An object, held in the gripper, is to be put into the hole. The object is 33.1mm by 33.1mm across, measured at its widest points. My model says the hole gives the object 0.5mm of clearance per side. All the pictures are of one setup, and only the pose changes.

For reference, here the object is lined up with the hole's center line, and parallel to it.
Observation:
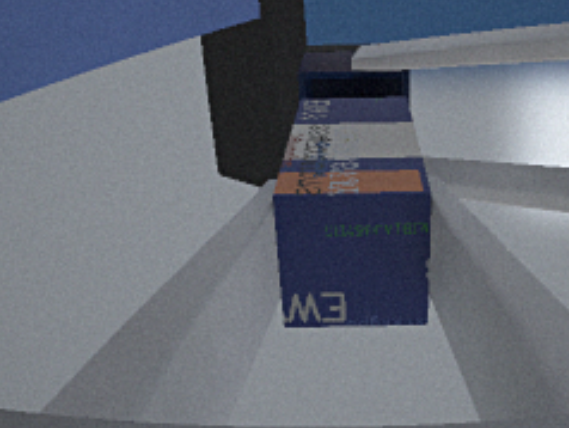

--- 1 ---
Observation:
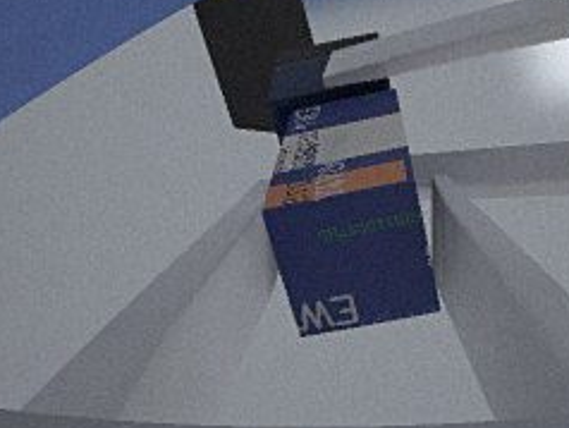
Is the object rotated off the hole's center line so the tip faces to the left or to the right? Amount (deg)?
right, 2°

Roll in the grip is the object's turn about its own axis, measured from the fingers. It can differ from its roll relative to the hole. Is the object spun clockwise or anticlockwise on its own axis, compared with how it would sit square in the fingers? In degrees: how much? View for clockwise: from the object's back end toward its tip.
anticlockwise, 11°

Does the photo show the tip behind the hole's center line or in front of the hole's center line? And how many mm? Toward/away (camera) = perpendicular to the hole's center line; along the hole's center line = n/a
in front, 1 mm

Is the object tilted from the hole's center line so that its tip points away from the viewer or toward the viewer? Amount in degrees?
away, 7°
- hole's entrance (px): (340, 143)
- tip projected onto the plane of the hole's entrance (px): (354, 141)
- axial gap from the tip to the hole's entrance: 5 mm

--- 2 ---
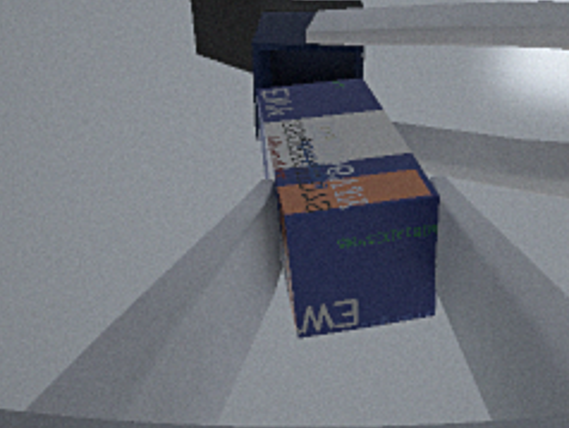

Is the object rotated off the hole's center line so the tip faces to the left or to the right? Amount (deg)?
left, 11°

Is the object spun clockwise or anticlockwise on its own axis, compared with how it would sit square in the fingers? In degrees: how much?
0°

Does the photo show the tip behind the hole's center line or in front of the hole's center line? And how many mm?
in front, 2 mm

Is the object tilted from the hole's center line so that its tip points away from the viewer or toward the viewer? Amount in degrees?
away, 6°
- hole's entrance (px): (307, 95)
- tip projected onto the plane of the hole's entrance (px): (317, 91)
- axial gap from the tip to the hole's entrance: 30 mm

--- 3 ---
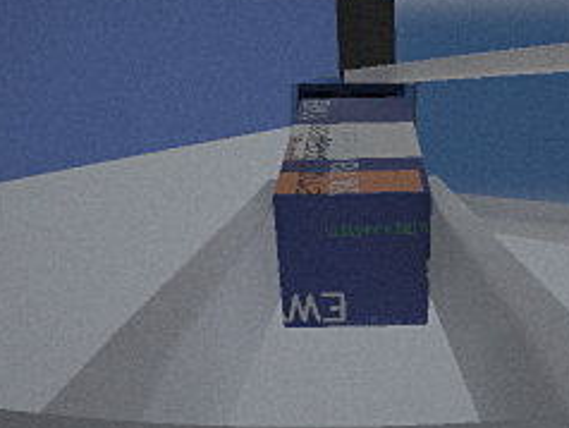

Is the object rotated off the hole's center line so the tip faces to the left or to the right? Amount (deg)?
left, 9°

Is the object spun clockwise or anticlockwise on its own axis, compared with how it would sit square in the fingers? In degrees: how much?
0°

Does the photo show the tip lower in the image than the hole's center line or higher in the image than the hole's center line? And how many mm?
0 mm

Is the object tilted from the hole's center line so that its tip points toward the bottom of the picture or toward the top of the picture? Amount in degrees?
up, 11°
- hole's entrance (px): (346, 142)
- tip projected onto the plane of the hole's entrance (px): (360, 143)

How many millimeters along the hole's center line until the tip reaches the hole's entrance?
Can't tell exactly when looking along the axis: probably 0 to 16 mm. A side view would help.
